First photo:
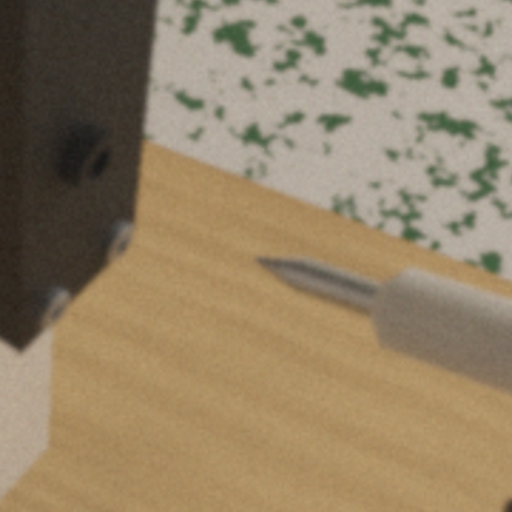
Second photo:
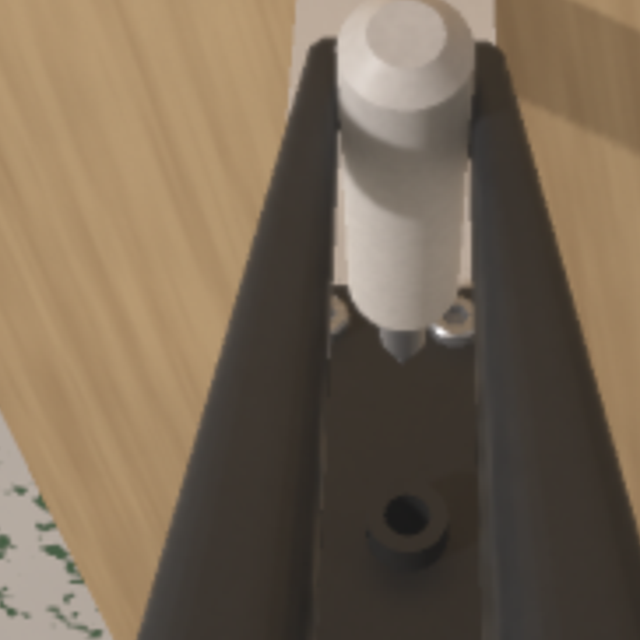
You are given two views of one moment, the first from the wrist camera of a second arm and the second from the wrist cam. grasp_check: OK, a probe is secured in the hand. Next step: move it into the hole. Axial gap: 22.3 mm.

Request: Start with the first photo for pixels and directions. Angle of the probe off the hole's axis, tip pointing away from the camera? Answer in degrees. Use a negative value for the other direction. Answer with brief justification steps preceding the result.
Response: If it were straight, the probe would be seen about 75° from end-on
It's seen about 62° from end-on
Its back end leans 75 - 62 = 13° nearer to the camera, so its tip points further from the camera
=> +13
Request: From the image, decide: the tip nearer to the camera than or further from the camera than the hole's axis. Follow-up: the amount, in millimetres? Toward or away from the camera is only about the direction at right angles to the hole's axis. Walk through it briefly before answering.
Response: The first photo: tip at (255, 259), hole at (99, 164)
The second photo: tip at (402, 360), hole at (407, 515)
Let g be the gap along the axis, d the offset away from the first photo's camera, and s the offset downward in the first photo
s ≈ 0.3 mm
In the first photo it looks 21.1 mm out along the axis: 0.93 g + 0.37 d = 21.1
In the second photo it looks -0.5 mm across the axis (right is positive): -0.6 d + 0.8 s = -0.5
Solving: g = 22.2 mm, d = 1.2 mm
=> further, 1.2 mm
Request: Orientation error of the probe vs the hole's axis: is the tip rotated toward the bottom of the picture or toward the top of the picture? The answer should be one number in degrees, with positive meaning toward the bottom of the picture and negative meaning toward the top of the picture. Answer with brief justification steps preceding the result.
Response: Tip at (255, 259)
30 mm back along its center line: (499, 343)
If it were straight, that would be at (488, 395)
The difference has a component of 49.6 px toward the top of the picture
At about 9.52 px/mm, that's 49.6 / 9.52 = 5.2 mm
Its back end leans asin(5.2 / 30) = 10° that way, so its tip points toward the bottom of the picture
=> +10
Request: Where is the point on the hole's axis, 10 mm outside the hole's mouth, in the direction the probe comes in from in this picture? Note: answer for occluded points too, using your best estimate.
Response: (167, 204)
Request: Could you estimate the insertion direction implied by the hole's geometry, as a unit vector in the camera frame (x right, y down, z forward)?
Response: [-0.78, -0.51, 0.37]
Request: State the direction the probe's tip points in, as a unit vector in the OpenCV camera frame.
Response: [-0.74, -0.31, 0.59]
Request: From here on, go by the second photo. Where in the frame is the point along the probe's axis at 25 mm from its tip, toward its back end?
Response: (404, 244)
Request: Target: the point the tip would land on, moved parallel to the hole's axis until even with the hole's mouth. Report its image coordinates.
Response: (402, 504)
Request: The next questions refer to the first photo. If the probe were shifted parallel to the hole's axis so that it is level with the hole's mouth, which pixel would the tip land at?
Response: (101, 168)
